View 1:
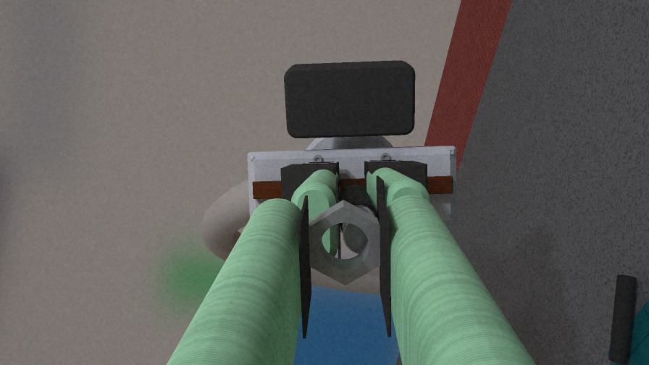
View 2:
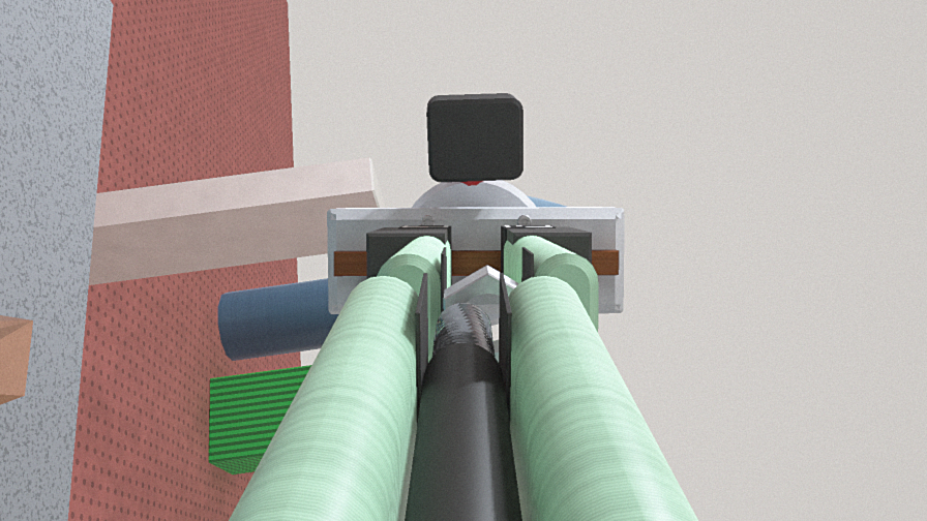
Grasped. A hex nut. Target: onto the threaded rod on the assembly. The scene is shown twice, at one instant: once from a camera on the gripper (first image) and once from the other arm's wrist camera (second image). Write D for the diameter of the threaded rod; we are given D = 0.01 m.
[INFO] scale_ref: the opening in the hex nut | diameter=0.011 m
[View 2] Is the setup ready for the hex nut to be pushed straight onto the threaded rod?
No. Swing the hex nut's rear end 4° closer to the camera, pivoting on its leading end. Shift the hex nut 4 mm left. Then slide it straight on.
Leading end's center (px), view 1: [344, 237]
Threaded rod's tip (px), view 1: [362, 235]
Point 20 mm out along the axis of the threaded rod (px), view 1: [365, 251]
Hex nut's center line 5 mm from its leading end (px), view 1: [344, 242]
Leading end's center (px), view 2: [488, 323]
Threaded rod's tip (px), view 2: [463, 328]
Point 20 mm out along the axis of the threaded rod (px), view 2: [463, 297]
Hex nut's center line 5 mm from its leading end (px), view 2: [487, 317]
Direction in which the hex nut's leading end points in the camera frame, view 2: [0.00, 0.15, -0.99]
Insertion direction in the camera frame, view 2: [0.00, 0.22, -0.97]
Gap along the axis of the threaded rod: 2 mm
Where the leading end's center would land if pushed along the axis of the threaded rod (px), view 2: [488, 327]
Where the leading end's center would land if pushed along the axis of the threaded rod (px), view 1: [344, 235]

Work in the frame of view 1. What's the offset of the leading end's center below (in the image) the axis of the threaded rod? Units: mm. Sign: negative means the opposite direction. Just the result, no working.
0
